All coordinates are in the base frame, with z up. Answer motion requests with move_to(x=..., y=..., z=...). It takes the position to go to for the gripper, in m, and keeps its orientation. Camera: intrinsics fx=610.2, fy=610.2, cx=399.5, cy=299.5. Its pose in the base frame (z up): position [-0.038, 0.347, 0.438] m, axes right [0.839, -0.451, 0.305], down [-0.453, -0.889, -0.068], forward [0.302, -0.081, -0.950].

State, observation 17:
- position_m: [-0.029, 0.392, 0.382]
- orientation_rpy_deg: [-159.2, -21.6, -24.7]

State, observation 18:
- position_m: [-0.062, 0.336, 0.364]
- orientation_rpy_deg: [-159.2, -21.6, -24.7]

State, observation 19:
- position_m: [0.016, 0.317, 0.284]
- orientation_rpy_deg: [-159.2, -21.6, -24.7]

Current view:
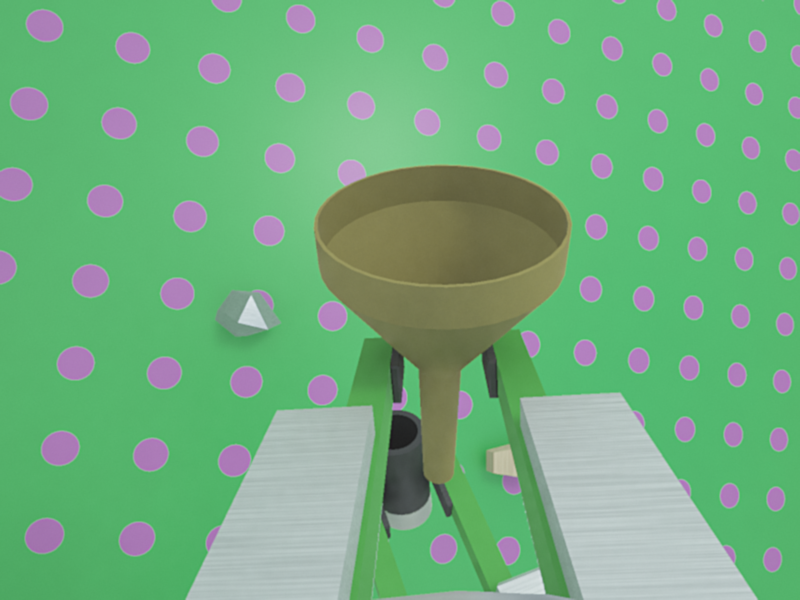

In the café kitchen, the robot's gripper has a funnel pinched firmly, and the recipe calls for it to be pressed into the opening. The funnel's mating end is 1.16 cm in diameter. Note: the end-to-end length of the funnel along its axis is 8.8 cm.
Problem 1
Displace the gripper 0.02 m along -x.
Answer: move_to(x=-0.004, y=0.317, z=0.284)

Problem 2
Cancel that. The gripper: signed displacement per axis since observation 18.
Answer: [0.078, -0.019, -0.080]

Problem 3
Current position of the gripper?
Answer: [0.016, 0.317, 0.284]

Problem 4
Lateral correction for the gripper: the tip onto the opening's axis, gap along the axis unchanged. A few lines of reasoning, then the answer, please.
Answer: Now at [0.016, 0.317, 0.284]
Move by [-0.002, 0.014, -0.020]
x: 0.016 - 0.002 = 0.014
y: 0.317 + 0.014 = 0.331
z: 0.284 - 0.020 = 0.264
Answer: move_to(x=0.014, y=0.331, z=0.264)
